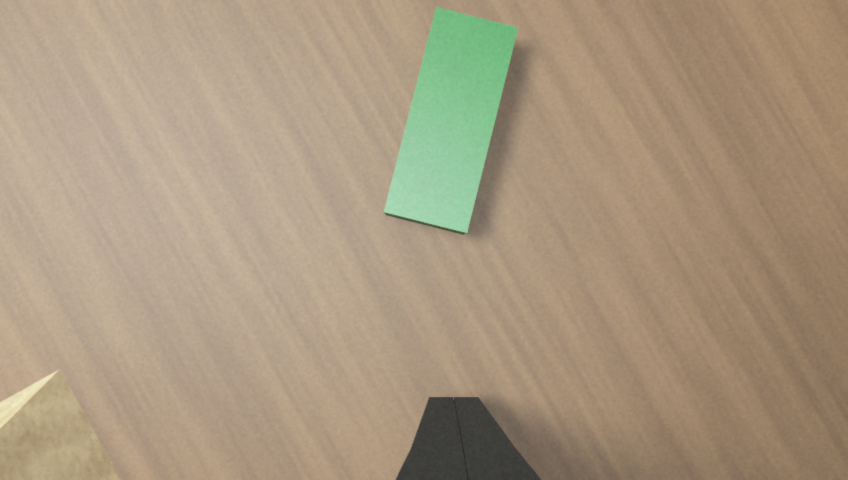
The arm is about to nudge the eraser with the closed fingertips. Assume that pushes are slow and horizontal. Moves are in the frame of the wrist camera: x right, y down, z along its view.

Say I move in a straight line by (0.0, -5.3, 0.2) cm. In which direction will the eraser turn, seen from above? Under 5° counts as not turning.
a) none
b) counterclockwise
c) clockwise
a

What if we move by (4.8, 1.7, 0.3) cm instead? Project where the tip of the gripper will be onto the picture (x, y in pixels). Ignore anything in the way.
(630, 471)

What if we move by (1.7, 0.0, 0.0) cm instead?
(516, 411)
